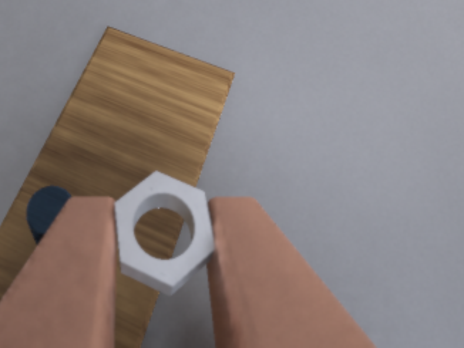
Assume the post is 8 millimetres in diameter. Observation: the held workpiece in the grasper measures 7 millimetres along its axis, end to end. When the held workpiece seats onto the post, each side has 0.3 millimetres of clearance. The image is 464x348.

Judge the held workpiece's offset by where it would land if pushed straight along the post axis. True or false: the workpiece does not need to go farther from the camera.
False
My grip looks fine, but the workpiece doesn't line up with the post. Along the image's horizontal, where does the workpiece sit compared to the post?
To the right of it.
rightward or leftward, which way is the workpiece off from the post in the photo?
rightward
